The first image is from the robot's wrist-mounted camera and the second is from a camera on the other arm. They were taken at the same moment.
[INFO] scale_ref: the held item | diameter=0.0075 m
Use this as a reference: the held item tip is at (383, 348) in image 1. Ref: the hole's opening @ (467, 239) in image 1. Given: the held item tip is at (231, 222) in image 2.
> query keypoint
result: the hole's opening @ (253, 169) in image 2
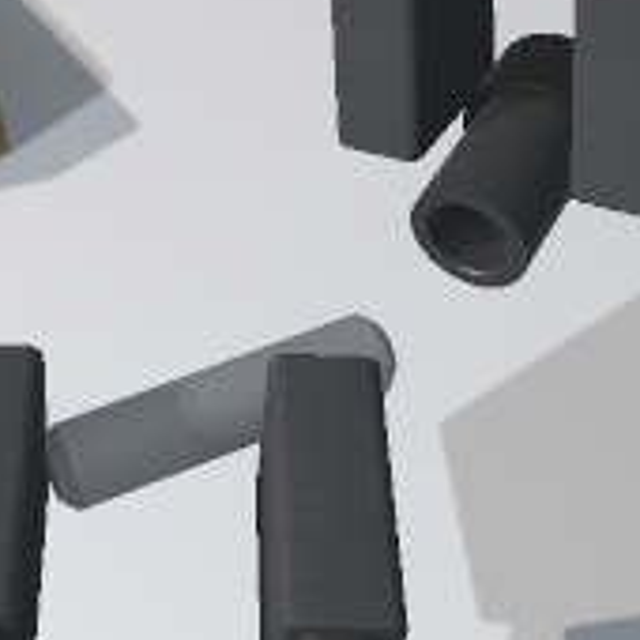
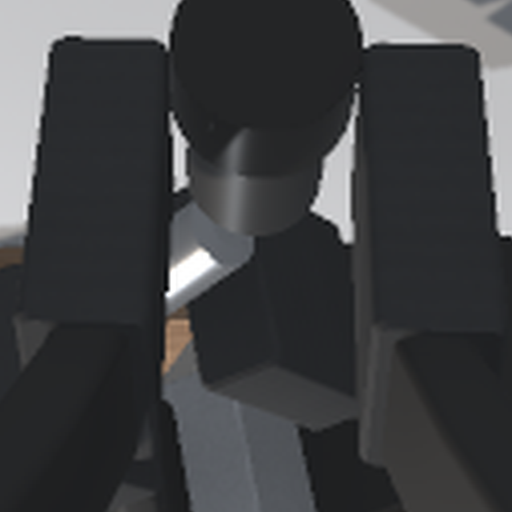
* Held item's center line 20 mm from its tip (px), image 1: (179, 424)
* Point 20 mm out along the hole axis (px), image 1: (370, 388)
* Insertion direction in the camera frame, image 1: [0.56, -0.55, 0.62]
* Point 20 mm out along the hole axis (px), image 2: (245, 256)
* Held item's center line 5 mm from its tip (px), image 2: (201, 244)
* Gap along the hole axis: 15 mm
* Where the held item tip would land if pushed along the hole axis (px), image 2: (236, 157)
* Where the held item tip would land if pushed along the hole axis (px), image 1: (453, 243)
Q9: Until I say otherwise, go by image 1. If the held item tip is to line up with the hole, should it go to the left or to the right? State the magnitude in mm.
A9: Right, 1 mm
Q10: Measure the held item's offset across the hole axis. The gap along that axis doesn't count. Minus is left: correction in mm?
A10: 1 mm
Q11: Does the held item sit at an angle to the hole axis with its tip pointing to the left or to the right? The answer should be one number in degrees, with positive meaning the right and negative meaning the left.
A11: 32
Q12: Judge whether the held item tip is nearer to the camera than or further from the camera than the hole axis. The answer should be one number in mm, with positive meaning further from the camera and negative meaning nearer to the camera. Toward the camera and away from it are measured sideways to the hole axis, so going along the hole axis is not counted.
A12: 2
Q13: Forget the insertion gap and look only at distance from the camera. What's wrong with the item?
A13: Too far from the camera.
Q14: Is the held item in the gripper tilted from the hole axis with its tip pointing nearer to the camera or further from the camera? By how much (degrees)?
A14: Nearer, 10°
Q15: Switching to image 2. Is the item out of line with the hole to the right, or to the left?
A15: left
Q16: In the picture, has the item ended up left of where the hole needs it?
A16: Yes
